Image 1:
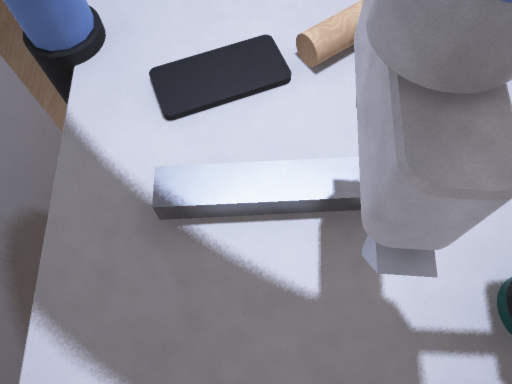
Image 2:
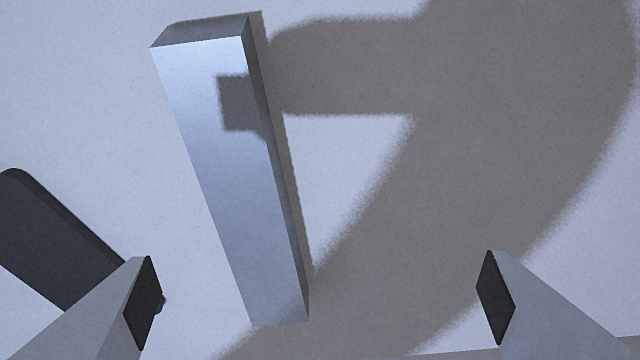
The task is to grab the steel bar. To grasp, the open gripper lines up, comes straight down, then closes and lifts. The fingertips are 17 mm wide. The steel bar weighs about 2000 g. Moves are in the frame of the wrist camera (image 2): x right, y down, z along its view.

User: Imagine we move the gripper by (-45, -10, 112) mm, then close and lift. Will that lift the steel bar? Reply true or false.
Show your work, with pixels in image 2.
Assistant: Open fingertips: (150, 213) and (327, 211)
Their height above the table: 34 mm
Way in: clear.
Between the pads: nothing. They close 4 mm short of it.
Answer: false

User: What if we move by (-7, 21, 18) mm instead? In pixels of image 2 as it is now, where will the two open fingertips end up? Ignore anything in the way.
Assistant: (155, 323) and (441, 319)
